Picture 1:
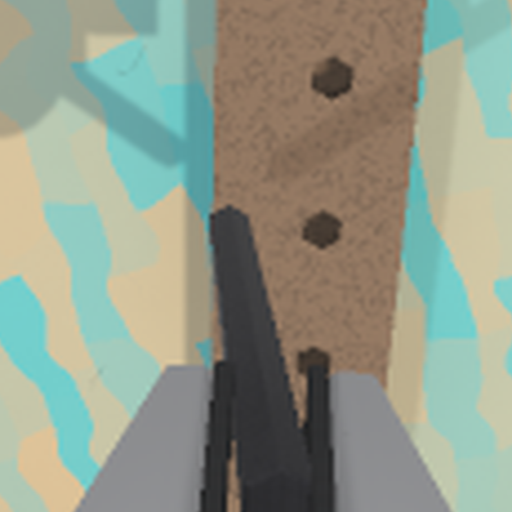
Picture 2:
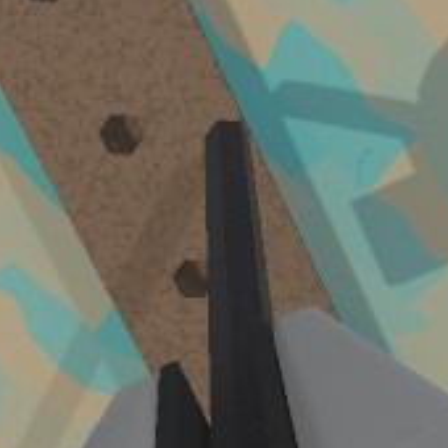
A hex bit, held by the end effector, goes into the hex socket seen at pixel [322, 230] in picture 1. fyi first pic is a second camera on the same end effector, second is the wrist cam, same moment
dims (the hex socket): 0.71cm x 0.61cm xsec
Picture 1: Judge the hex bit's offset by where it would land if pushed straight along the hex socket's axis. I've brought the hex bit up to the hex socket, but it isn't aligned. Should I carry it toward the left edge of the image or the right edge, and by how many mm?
The right edge, 14.6 mm
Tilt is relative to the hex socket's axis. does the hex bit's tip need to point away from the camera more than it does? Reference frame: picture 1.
no
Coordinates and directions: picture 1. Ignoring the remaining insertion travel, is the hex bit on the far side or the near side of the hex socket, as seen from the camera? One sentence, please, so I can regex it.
It is on the near side.
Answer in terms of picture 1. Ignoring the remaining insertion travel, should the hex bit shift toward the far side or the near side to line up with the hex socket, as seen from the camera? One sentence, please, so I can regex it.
It should shift toward the far side.
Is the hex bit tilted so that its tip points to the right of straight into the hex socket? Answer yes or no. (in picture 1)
no
